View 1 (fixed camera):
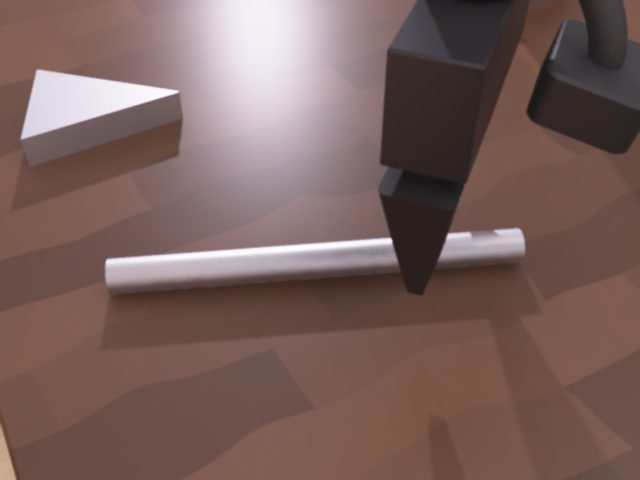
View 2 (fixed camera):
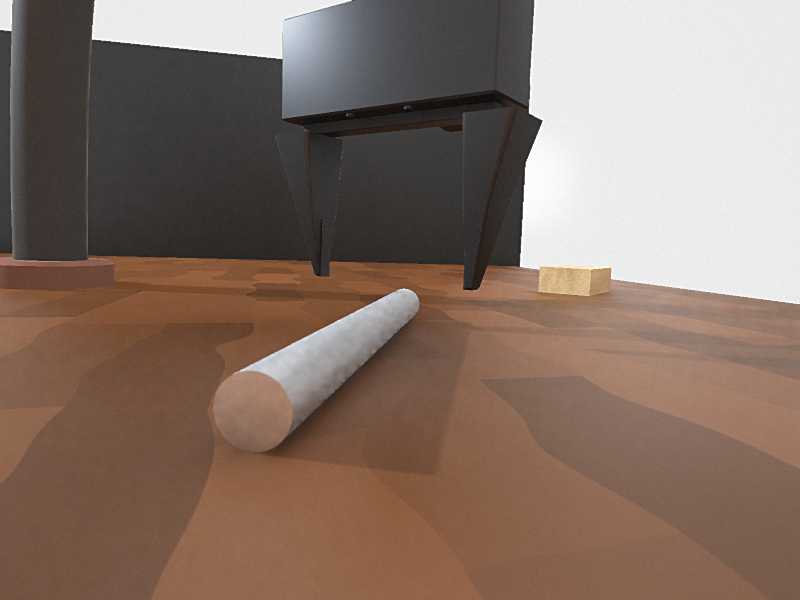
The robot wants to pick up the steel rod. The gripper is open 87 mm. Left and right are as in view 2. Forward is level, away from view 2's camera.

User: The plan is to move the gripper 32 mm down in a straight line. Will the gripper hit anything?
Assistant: Yes.
